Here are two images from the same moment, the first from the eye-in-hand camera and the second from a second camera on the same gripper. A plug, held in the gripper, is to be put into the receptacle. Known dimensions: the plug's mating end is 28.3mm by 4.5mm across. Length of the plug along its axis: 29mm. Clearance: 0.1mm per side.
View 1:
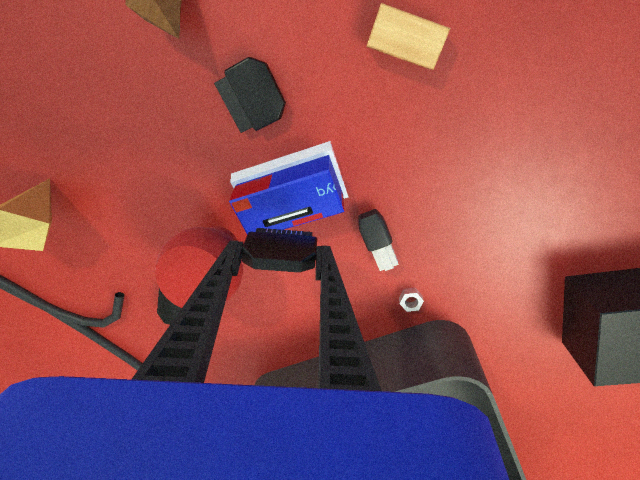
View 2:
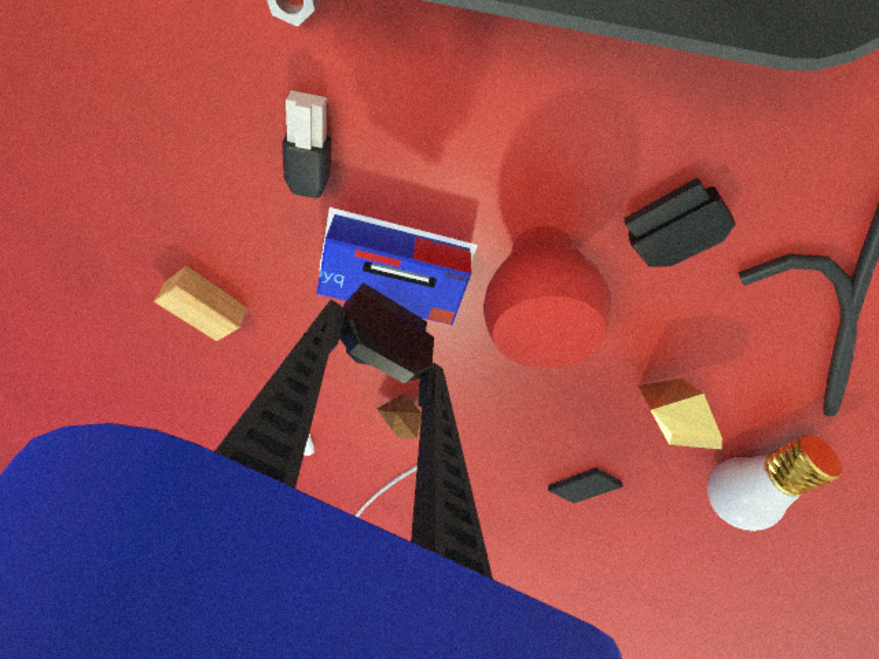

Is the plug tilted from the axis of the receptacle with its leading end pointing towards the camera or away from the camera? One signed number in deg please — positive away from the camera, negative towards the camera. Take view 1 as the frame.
4
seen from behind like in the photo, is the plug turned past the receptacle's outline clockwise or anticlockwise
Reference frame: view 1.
clockwise
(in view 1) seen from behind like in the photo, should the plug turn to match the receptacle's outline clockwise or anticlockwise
anticlockwise
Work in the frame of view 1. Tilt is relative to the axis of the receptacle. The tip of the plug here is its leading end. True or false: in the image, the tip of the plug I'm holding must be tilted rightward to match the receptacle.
False
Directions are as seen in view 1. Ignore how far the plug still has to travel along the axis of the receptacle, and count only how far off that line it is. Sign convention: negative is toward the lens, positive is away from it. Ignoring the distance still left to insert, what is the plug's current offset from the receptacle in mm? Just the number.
-2
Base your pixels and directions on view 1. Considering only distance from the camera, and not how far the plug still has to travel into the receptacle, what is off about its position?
It is too close to the camera
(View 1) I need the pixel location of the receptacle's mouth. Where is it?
x=287, y=217
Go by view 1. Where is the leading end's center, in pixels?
x=284, y=233
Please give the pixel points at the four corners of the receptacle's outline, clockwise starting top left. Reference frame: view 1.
x=261, y=220, x=310, y=206, x=313, y=213, x=265, y=227
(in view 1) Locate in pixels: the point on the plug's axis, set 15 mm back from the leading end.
x=280, y=249
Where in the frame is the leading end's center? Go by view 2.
x=393, y=305
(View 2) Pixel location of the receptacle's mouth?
x=400, y=274
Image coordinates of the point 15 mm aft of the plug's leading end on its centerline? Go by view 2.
x=387, y=334
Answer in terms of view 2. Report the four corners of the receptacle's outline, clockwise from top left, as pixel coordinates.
x=364, y=260, x=437, y=278, x=434, y=288, x=362, y=271
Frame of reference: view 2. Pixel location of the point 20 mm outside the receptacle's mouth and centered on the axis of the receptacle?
x=395, y=305
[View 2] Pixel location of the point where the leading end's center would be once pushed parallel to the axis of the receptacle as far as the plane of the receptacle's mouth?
x=397, y=277
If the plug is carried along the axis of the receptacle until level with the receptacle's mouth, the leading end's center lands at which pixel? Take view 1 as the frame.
x=287, y=214
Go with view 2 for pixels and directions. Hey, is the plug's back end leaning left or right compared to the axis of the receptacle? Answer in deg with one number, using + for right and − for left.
-1
